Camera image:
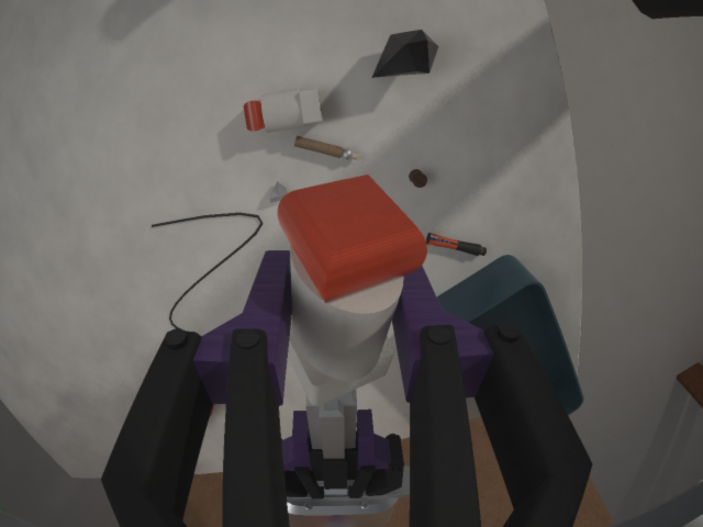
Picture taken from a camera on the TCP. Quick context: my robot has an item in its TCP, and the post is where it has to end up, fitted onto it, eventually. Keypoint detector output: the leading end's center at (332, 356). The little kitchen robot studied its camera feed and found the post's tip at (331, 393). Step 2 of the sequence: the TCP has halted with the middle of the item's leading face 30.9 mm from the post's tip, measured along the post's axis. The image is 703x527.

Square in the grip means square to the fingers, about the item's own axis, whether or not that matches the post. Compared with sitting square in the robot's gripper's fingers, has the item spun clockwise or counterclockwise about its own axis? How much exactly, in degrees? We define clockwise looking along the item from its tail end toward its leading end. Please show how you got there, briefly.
Across its leading end, its midline runs from (294, 371) to (368, 342)
Square in the fingers, that would run from (291, 355) to (373, 357)
So it's rolled about 26° counterclockwise
So: Counterclockwise, 26°
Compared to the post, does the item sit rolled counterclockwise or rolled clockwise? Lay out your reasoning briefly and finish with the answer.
Across its leading end, its midline runs from (294, 371) to (368, 342)
Matched to the post, that would run from (291, 355) to (373, 357)
So it's rolled about 26° counterclockwise
So: Counterclockwise
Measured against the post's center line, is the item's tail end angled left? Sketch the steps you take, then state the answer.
Leading end at (332, 356)
50 mm back along its center line: (347, 245)
If it were straight, that would be at (328, 221)
The difference has a component of 17.2 px right
At about 4.3 px/mm, that's 17.2 / 4.3 = 4.0 mm
Its tail end leans asin(4.0 / 50) = 5° that way, so its leading end points left
So: No
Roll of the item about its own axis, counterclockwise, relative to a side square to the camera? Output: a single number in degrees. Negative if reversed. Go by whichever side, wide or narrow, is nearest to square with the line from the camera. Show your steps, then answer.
Across its leading end, its midline runs from (294, 371) to (368, 342)
Square to the camera, that would run from (291, 351) to (373, 362)
So it's rolled about 33° counterclockwise
So: 33
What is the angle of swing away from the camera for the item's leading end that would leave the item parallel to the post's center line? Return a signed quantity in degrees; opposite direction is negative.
-11
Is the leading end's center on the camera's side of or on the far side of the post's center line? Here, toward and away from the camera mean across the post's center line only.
Camera's side
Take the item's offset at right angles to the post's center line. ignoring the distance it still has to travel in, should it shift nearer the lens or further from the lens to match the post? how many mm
further from the lens, 6.8 mm
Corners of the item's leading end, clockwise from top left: (278, 338), (349, 312), (389, 374), (312, 407)
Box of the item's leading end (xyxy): [278, 312, 389, 407]
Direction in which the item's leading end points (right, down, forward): [-0.11, 0.69, 0.72]
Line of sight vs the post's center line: 34°
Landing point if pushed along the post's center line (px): (334, 407)
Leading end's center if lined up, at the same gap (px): (328, 341)
